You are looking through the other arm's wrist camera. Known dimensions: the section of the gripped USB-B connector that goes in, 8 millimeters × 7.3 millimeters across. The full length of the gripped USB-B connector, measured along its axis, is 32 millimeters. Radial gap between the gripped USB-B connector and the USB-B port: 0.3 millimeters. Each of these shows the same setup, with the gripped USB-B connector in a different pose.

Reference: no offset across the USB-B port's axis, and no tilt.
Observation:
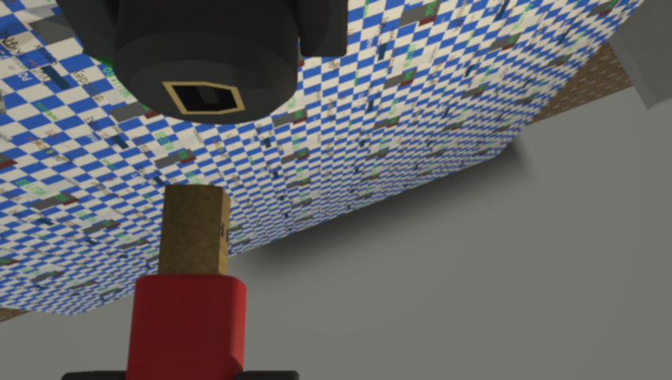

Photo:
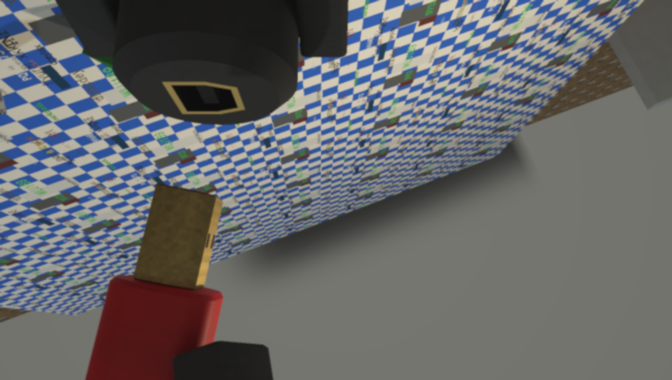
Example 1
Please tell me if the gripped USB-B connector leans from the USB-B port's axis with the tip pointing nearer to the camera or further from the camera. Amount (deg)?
Nearer, 11°
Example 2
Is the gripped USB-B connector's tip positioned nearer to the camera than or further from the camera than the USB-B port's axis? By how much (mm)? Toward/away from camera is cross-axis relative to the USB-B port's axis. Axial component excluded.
Nearer, 3.5 mm
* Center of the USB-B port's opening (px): (207, 98)

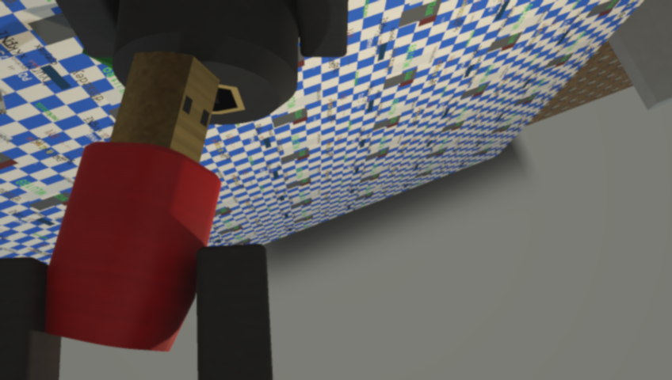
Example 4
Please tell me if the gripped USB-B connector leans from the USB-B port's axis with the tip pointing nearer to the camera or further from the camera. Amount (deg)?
Nearer, 4°
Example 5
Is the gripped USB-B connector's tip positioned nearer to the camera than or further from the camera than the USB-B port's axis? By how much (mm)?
Nearer, 12.9 mm
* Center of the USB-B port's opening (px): (207, 98)

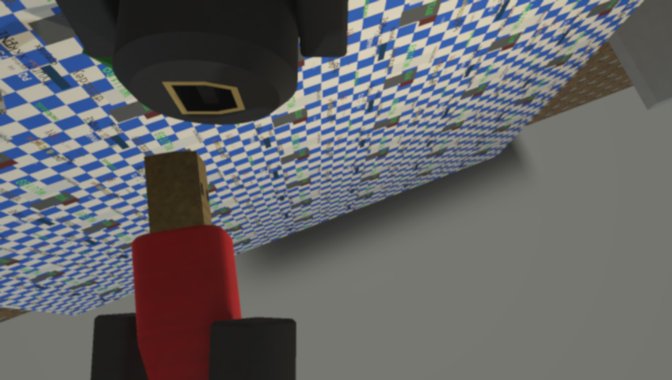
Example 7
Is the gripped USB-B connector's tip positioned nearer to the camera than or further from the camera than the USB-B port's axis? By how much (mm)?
Further, 7.6 mm
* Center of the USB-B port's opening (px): (207, 98)

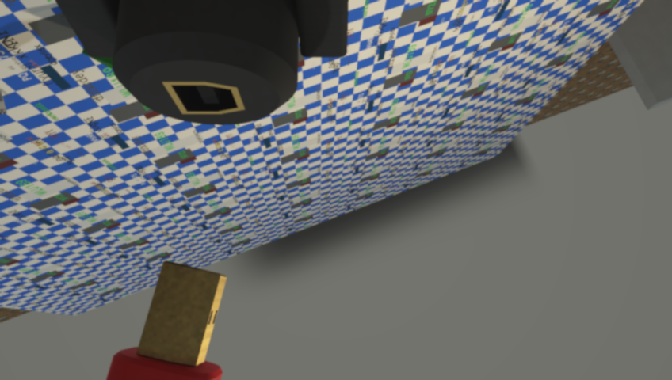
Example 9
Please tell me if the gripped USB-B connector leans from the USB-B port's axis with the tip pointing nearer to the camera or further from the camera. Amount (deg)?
Nearer, 7°
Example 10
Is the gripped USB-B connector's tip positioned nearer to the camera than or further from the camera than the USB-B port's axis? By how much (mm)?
Further, 1.7 mm
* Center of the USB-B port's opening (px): (207, 98)

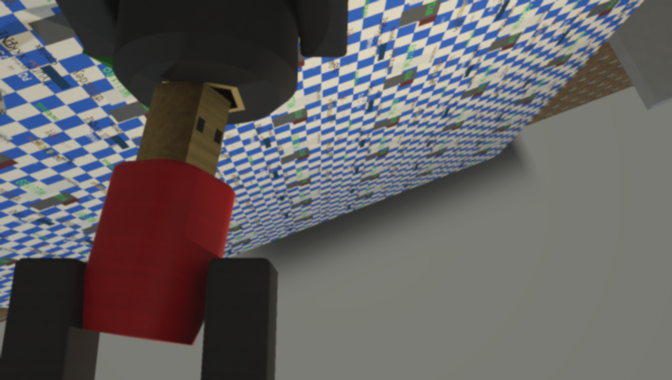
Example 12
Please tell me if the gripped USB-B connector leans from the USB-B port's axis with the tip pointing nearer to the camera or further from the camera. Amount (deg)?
0°
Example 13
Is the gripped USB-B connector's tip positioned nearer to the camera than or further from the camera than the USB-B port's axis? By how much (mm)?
Nearer, 4.2 mm
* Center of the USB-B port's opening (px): (207, 98)

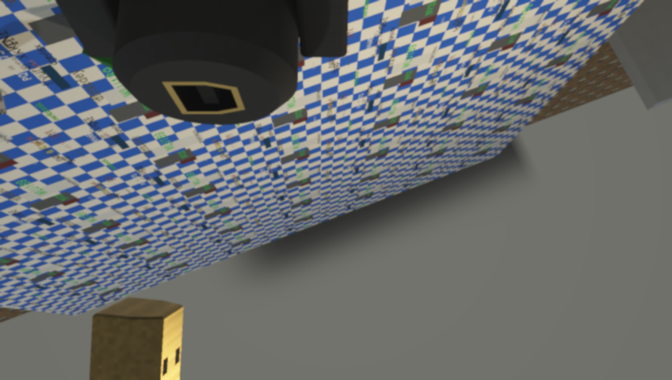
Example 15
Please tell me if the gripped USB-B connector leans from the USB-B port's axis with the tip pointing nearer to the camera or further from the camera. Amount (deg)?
Nearer, 19°
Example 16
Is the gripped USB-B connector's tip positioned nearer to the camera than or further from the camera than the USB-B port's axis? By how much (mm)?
Nearer, 8.5 mm
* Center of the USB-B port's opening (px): (207, 98)
